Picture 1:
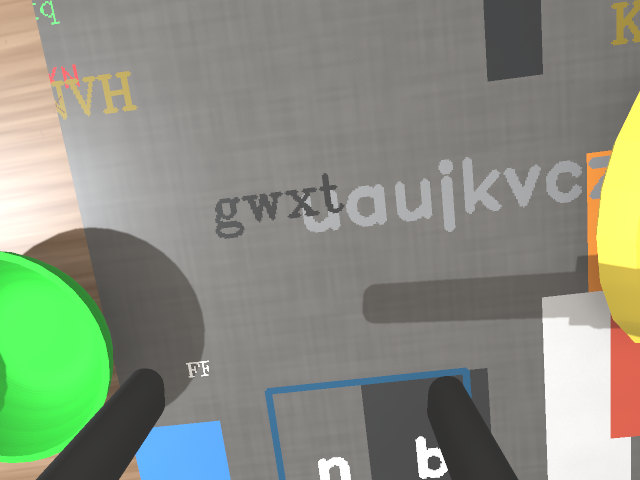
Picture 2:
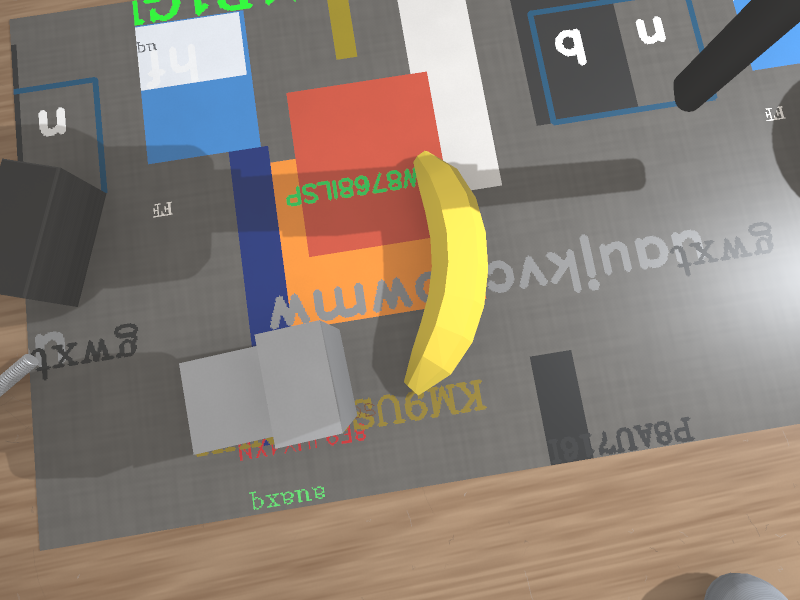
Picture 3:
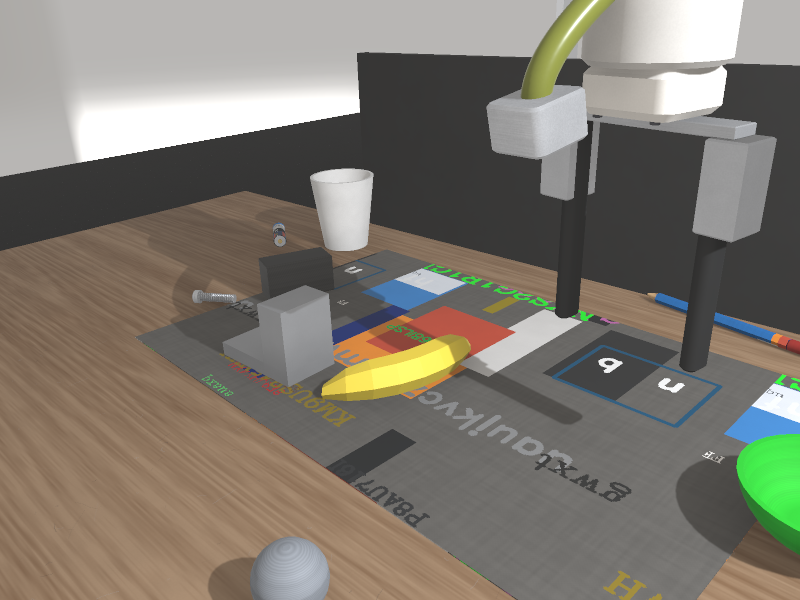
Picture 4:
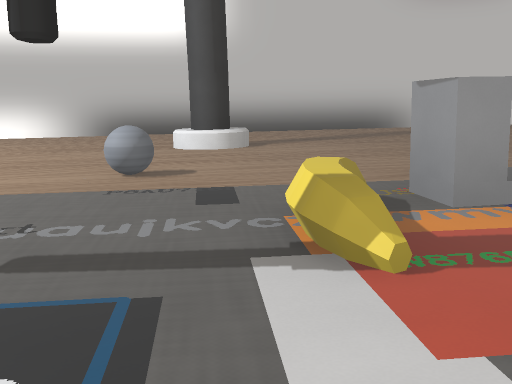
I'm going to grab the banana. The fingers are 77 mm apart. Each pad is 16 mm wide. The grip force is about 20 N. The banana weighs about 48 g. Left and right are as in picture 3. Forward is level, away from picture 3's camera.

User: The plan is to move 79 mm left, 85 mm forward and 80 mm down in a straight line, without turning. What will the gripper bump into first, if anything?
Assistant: The banana
